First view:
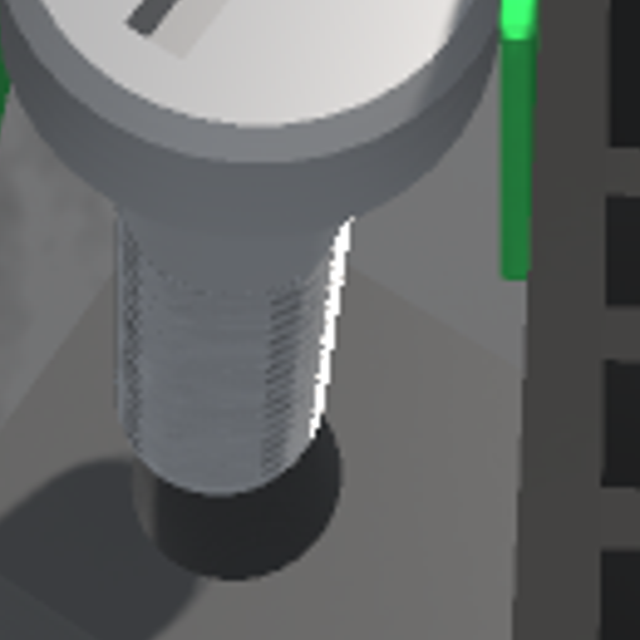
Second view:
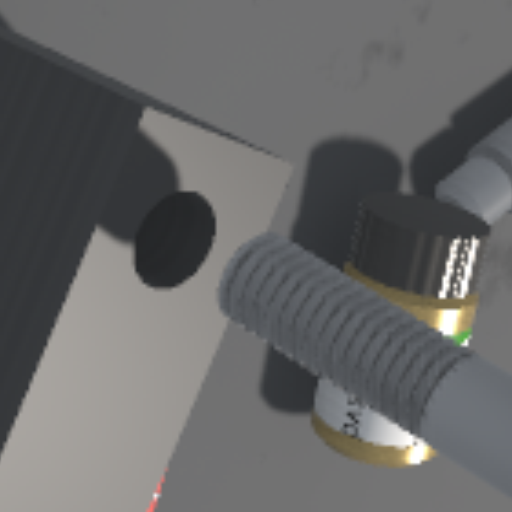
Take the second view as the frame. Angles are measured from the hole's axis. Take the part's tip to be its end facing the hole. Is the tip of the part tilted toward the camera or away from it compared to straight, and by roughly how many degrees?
Toward the camera, 5°

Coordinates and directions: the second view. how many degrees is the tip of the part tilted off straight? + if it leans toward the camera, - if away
+5°

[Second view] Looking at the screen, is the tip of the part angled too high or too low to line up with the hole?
Too high

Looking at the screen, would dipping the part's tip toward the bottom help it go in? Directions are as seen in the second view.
Yes

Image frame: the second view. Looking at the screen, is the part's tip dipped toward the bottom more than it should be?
No
